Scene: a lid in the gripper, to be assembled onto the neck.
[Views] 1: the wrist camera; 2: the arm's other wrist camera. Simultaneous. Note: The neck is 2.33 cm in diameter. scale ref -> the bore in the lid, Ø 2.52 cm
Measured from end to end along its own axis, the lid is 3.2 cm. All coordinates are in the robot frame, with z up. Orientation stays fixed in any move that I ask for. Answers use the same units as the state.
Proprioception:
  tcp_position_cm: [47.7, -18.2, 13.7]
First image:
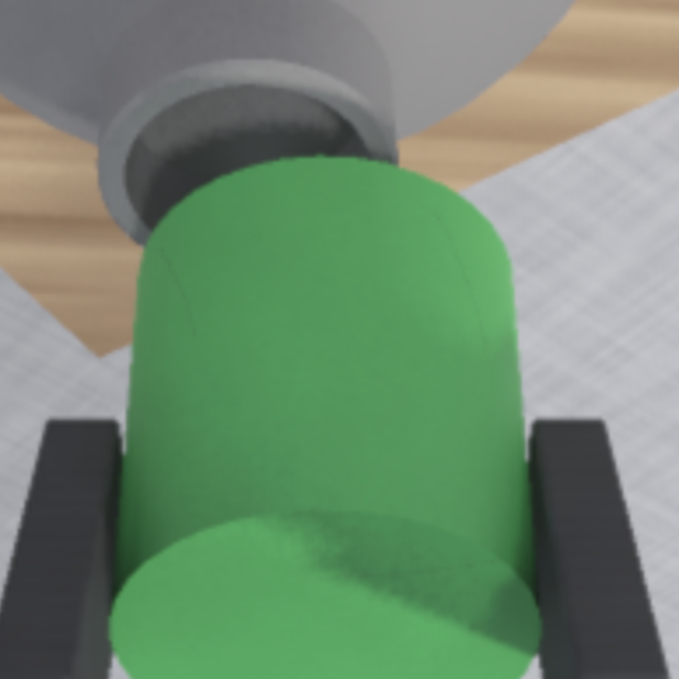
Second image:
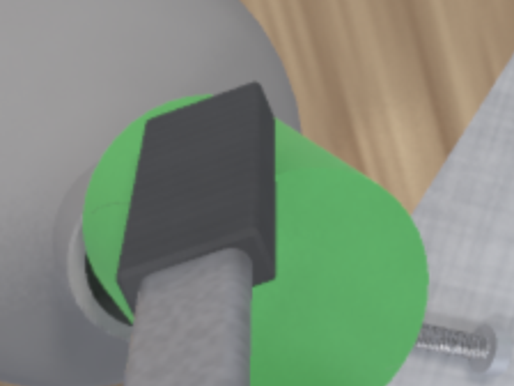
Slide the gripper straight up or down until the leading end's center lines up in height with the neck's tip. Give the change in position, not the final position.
[0.0, 0.0, -0.6]
